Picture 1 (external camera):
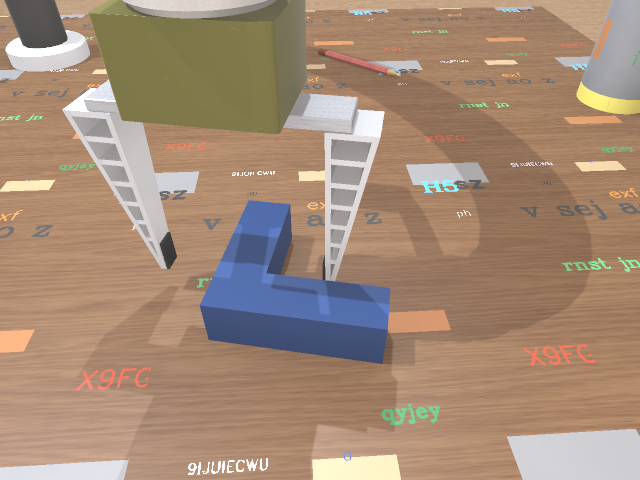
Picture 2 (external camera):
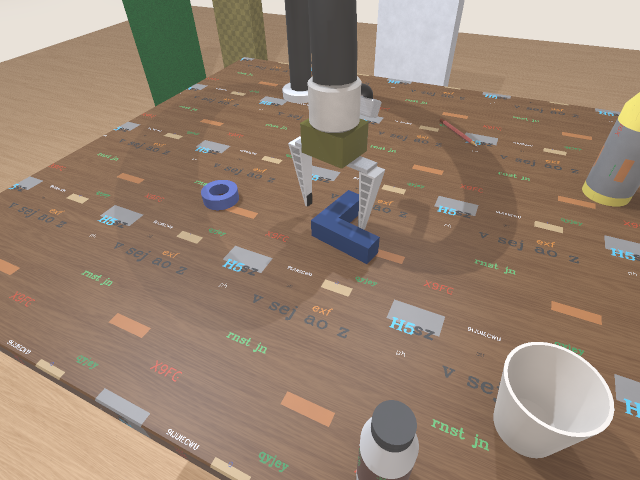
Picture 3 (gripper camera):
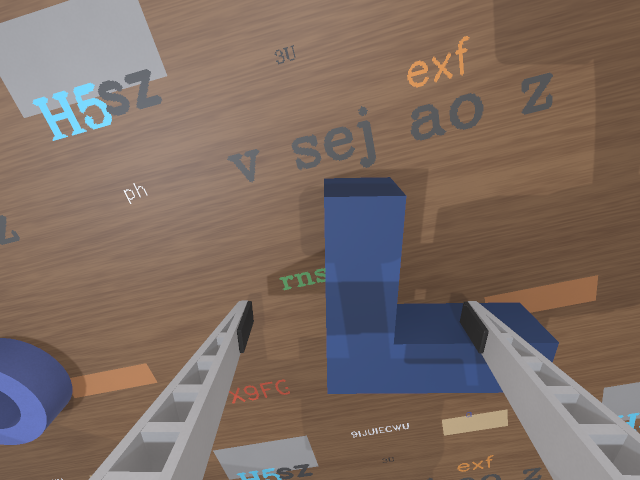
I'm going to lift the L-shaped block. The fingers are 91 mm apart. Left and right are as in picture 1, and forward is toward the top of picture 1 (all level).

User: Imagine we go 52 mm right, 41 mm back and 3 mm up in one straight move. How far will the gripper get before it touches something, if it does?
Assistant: About 4 mm
